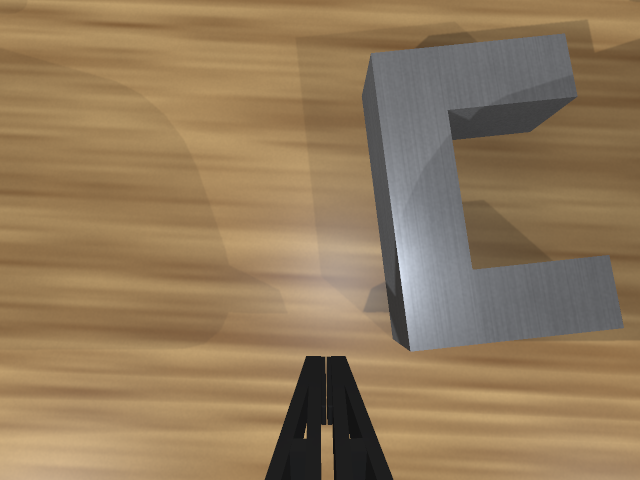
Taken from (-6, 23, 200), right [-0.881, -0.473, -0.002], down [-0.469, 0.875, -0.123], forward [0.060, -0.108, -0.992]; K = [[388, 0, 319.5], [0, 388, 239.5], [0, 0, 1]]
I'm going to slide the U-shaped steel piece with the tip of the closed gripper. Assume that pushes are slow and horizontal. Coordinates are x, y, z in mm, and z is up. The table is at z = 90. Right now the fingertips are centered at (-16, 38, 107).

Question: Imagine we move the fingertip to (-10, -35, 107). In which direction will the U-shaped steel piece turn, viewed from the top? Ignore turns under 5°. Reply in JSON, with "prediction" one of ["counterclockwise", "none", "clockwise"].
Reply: {"prediction": "clockwise"}

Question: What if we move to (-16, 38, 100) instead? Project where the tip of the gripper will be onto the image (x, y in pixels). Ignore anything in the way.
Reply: (325, 359)

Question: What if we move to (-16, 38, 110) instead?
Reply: (326, 367)

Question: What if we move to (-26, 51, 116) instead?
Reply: (338, 458)

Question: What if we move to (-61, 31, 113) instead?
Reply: (527, 444)

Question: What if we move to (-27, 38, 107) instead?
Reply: (368, 390)
